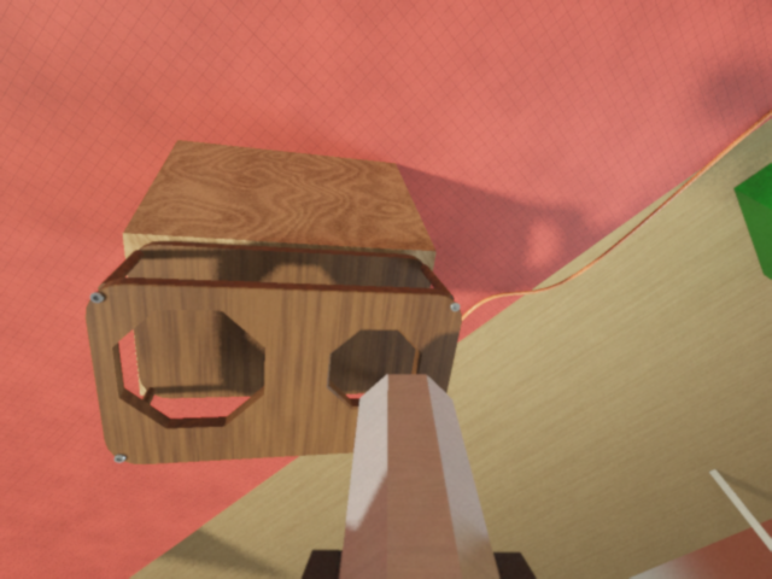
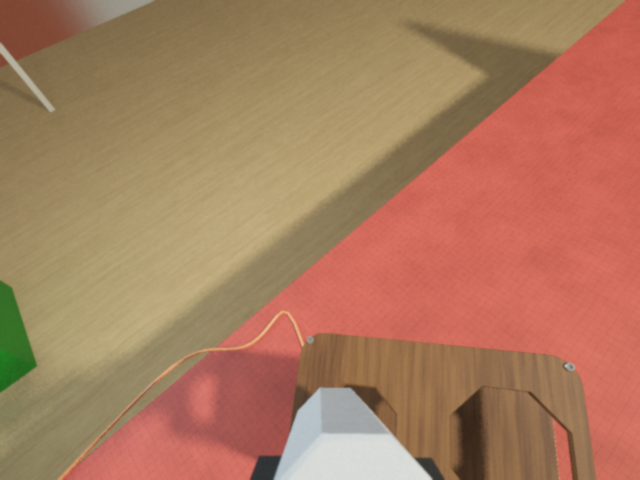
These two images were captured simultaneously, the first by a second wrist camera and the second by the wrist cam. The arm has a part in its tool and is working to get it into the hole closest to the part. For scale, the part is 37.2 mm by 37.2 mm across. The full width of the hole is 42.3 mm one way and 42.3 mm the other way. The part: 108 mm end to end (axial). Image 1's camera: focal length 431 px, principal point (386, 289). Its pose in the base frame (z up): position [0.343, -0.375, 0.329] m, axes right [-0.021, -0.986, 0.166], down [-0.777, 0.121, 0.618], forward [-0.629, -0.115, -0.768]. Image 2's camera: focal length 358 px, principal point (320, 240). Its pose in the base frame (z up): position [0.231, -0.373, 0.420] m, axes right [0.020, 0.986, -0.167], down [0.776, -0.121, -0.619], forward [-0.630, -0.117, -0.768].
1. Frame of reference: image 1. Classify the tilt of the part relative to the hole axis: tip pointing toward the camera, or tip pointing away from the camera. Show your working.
Tip at (405, 413)
50 mm back along its center line: (412, 509)
If it were straight, that would be at (445, 520)
The difference has a component of 18.4 px toward the camera
At about 2.2 px/mm, that's 18.4 / 2.2 = 8.4 mm
Its back end leans asin(8.4 / 50) = 10° that way, so its tip points away from the camera
So: Away

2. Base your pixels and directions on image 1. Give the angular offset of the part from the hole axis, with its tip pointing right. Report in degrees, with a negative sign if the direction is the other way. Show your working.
Tip at (405, 413)
50 mm back along its center line: (412, 509)
If it were straight, that would be at (445, 520)
The difference has a component of 28.0 px left
At about 3.31 px/mm, that's 28.0 / 3.31 = 8.5 mm
Its back end leans asin(8.5 / 50) = 10° that way, so its tip points right
So: 10

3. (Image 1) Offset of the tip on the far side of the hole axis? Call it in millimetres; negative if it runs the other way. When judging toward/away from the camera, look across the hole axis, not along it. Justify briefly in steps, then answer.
Tip at (405, 413), hole at (374, 370)
Gap along the axis ≈ 31.4 mm
Pushed straight in, it lands at (389, 370)
Its miss has a component of 5.0 px away from the camera
Scale that way ≈ 1.73 px/mm
Offset = 5.0 / 1.73 = 2.9 mm
So: 2.9

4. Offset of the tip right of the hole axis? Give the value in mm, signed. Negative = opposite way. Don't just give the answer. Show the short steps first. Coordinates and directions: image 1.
Tip at (405, 413), hole at (374, 370)
Gap along the axis ≈ 31.4 mm
Pushed straight in, it lands at (389, 370)
Its miss has a component of 13.8 px right
Scale that way ≈ 2.12 px/mm
Offset = 13.8 / 2.12 = 6.5 mm
So: 6.5
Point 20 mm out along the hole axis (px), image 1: (383, 396)
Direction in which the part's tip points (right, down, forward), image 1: [0.00, -0.30, 0.96]
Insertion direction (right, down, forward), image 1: [-0.20, -0.39, 0.90]
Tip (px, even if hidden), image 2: (335, 428)
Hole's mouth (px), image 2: (356, 426)
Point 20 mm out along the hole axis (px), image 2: (352, 428)
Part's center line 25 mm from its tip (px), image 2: (337, 440)
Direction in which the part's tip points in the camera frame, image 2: [0.00, 0.30, 0.95]
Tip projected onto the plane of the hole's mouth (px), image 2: (344, 424)

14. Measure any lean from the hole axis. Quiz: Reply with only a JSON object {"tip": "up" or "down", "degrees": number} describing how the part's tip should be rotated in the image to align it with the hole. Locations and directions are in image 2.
{"tip": "down", "degrees": 7}

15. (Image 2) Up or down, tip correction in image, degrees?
Down 7°
